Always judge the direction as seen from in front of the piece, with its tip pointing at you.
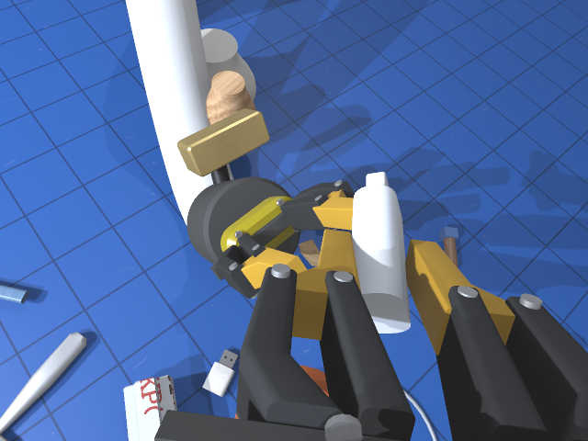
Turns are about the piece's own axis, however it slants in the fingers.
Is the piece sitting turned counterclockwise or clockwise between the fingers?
Clockwise
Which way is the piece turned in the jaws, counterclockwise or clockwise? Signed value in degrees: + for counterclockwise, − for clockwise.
-23
